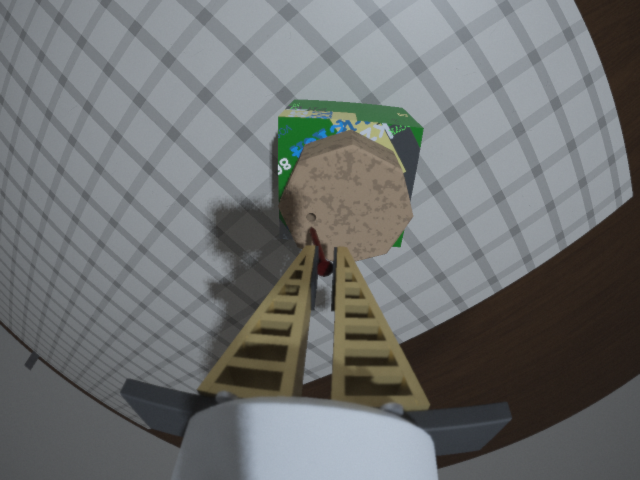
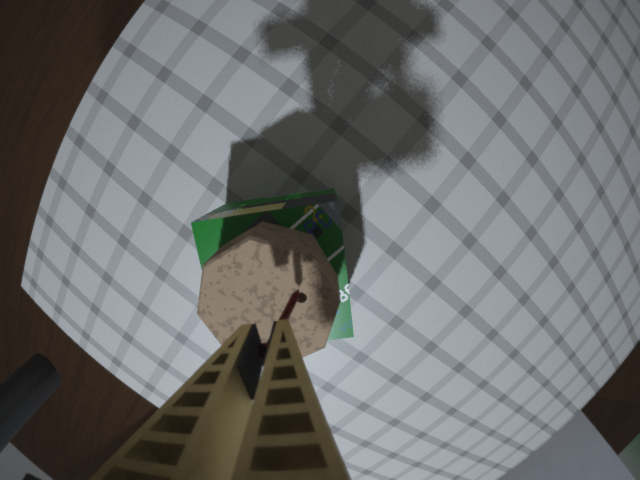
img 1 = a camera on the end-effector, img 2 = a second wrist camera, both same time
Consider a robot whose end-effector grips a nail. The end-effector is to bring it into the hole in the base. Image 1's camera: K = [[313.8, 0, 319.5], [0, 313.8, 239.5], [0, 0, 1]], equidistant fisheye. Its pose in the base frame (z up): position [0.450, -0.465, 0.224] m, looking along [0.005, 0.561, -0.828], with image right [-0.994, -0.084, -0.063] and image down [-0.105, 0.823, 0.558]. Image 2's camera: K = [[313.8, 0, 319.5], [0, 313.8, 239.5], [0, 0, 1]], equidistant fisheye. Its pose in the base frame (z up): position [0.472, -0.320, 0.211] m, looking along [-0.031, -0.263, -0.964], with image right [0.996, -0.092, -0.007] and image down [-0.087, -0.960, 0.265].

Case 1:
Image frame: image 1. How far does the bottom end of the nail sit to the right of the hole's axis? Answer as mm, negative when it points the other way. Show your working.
Tip at (311, 226), hole at (311, 217)
Gap along the axis ≈ 1.6 mm
Pushed straight in, it lands at (311, 225)
Its miss has a component of 1.7 px to the right
Scale that way ≈ 1.88 px/mm
Offset = 1.7 / 1.88 = 0.9 mm
Final answer: 0.9

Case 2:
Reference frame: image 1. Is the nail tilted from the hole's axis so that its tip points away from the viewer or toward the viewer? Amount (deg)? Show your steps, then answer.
Tip at (311, 226)
30 mm back along its center line: (320, 255)
If it were straight, that would be at (305, 261)
The difference has a component of 7.5 px toward the viewer
At about 1.75 px/mm, that's 7.5 / 1.75 = 4.3 mm
Its rear end leans asin(4.3 / 30) = 8° that way, so its tip points away from the viewer
Final answer: Away, 8°

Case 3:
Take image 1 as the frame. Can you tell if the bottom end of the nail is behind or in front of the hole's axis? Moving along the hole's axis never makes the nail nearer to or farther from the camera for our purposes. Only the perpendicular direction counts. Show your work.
Image 1: tip at (311, 226), hole at (311, 217)
Image 2: tip at (298, 289), hole at (301, 297)
Let g be the gap along the axis, d the offset away from image 1's camera, and s the offset to the right in image 1
s ≈ 0.9 mm
In image 1 it looks 5.0 mm out along the axis: 0.5 g + 0.86 d = 5.0
In image 2 it looks -3.5 mm out along the axis: 0.44 g - 0.88 d + 0.15 s = -3.5
Solving: g = 1.6 mm, d = 4.9 mm
Final answer: Behind

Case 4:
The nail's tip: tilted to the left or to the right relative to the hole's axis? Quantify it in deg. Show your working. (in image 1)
Tip at (311, 226)
30 mm back along its center line: (320, 255)
If it were straight, that would be at (305, 261)
The difference has a component of 13.5 px to the right
At about 2.21 px/mm, that's 13.5 / 2.21 = 6.1 mm
Its rear end leans asin(6.1 / 30) = 12° that way, so its tip points to the left
Final answer: Left, 12°
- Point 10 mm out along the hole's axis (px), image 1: (309, 227)
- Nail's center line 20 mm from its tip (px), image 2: (285, 315)
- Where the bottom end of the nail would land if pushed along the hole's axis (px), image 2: (298, 288)
